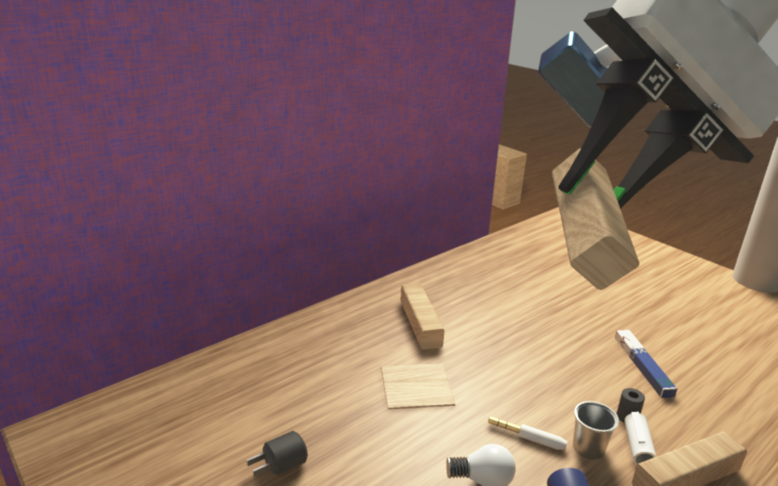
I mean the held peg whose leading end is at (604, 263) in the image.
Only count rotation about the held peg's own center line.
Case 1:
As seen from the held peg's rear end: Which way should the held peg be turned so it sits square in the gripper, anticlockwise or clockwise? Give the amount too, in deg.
clockwise, 1°
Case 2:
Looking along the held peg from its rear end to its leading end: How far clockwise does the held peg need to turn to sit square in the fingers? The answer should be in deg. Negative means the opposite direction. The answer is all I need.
1
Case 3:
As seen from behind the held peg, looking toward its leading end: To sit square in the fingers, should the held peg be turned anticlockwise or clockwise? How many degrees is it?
clockwise, 1°
